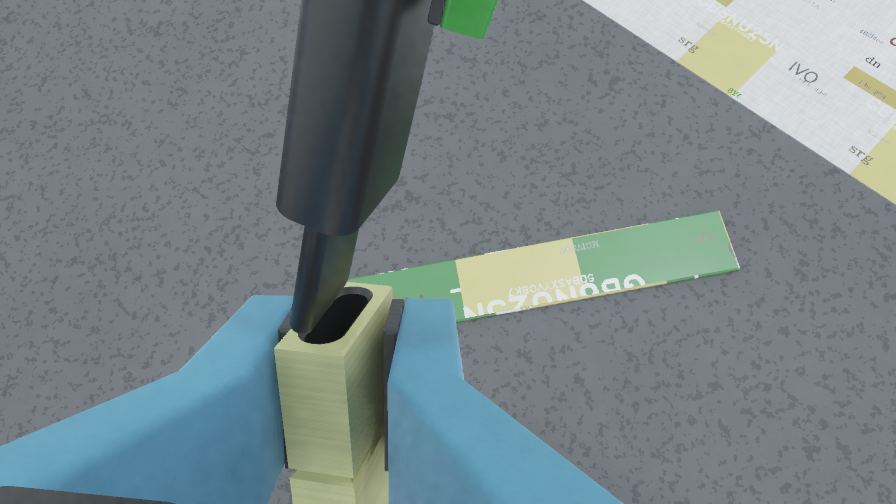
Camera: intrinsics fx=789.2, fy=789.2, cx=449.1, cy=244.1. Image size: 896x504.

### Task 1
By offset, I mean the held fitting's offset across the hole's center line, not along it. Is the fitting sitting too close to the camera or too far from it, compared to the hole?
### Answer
Too close
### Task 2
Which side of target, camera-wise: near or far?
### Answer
Near.
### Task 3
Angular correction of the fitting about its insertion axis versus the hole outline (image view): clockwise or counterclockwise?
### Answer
counterclockwise
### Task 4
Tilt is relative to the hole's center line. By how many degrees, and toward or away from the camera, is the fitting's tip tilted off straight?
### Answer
17.6 degrees, away from the camera.
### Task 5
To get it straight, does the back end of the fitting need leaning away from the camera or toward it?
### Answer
Away from the camera
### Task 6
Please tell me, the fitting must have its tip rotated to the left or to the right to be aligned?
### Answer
To the right.
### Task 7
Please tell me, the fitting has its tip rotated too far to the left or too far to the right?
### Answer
Too far to the left.
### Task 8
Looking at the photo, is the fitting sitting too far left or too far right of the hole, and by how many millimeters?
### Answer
Too far left, 2 mm
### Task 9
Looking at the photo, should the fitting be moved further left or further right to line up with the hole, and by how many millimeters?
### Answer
Further right, 2 mm
